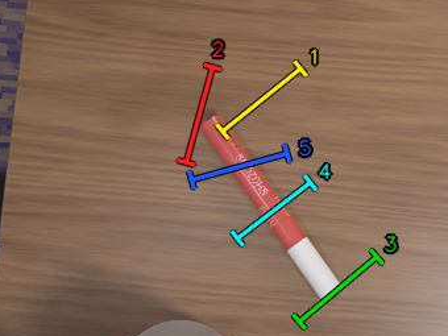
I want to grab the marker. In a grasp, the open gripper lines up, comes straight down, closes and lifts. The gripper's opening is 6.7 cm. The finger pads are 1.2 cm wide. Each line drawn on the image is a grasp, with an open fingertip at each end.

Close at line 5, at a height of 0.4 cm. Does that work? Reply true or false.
true
